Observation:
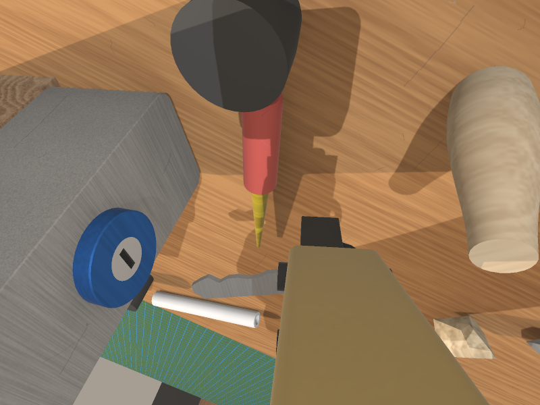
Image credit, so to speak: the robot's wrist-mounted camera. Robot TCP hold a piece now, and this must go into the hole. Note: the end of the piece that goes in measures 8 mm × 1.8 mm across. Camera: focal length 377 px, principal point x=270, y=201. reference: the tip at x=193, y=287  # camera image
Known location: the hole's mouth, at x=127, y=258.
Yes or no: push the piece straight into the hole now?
No. Swing the piece's back end 15.4° down in the image, pivoting on its tip. Twist it 21.9° counterclockwise, as seen from its back end. Shift the piece 4.0 mm up in the image and 3.9 mm closer to the camera. Then slide it straight in.
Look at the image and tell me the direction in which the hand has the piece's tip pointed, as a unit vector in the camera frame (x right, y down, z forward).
[-0.97, 0.11, 0.21]
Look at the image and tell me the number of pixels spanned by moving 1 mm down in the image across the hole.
3.3
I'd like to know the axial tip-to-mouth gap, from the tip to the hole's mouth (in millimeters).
22.9 mm
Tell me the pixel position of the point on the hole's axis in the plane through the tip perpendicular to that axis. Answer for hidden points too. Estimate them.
x=191, y=272
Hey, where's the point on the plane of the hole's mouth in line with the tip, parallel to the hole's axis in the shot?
x=130, y=272
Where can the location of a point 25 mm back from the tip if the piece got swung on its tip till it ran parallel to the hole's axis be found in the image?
x=270, y=305
